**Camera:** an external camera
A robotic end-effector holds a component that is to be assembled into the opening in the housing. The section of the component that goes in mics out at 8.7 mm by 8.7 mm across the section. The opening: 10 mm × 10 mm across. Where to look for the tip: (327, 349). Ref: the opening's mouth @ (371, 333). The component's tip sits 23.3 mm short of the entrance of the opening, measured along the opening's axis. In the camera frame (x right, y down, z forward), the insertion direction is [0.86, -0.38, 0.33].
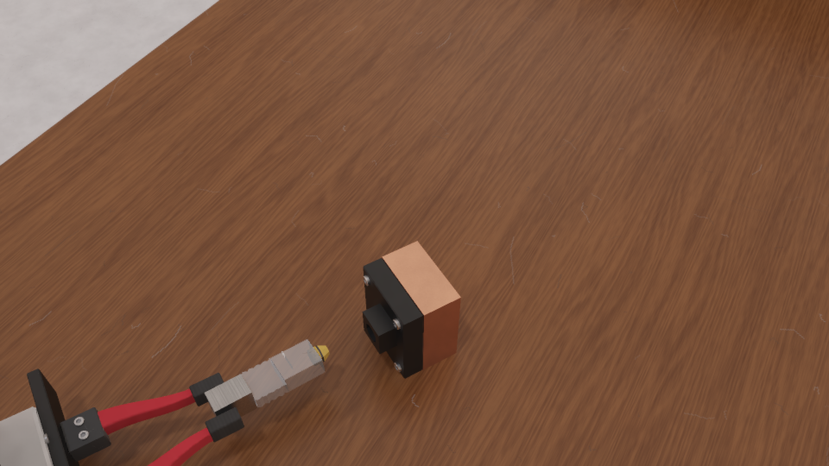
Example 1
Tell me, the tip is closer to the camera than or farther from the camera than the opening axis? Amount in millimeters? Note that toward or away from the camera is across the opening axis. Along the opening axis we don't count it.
Unclear from this view: probably between 4.0 mm farther and 13.0 mm farther. I'd look again from closer, or from another side.

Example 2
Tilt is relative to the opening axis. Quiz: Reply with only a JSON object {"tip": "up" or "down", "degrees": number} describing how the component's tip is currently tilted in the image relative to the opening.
{"tip": "up", "degrees": 2}

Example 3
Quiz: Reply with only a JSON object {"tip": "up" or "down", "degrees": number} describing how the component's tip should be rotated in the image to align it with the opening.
{"tip": "down", "degrees": 2}
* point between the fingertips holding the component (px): (231, 399)
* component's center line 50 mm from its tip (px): (237, 397)
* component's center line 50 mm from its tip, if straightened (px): (235, 393)
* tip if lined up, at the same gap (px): (330, 352)
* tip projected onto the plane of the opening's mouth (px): (367, 330)
